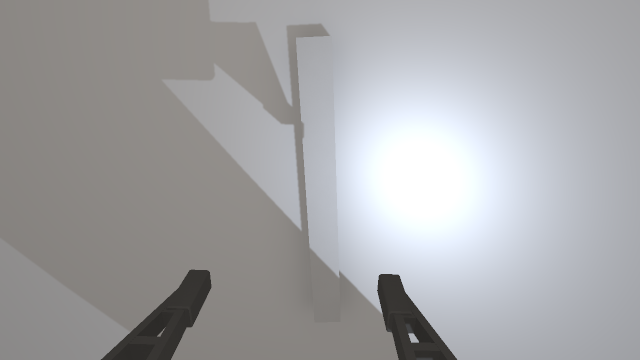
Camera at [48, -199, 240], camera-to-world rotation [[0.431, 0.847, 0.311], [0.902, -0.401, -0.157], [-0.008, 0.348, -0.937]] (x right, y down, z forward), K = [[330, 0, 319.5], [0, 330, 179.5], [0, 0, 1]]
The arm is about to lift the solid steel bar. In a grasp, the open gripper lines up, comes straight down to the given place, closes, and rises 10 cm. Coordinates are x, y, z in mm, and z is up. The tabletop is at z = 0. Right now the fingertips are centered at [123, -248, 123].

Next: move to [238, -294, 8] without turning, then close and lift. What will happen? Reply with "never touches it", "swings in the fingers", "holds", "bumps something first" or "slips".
swings in the fingers

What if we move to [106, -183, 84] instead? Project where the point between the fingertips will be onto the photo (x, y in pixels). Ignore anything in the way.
[402, 157]

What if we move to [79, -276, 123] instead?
[181, 222]

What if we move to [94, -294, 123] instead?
[165, 267]

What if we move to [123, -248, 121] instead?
[294, 277]

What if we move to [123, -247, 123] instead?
[297, 279]

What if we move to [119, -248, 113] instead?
[291, 258]
